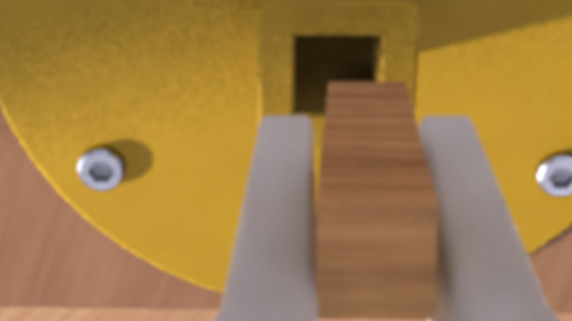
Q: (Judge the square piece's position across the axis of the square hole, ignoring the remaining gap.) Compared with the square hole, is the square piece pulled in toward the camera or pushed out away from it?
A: Pushed out
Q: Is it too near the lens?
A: No
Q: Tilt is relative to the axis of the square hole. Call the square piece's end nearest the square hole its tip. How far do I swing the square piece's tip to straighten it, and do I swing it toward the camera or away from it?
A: 16°, toward the camera
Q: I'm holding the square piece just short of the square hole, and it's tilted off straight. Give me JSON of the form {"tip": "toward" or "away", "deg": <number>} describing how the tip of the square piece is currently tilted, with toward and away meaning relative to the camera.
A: {"tip": "away", "deg": 16}
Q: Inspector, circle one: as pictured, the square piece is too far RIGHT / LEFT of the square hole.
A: Right
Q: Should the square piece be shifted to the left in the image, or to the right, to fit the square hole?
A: It should be shifted to the left.
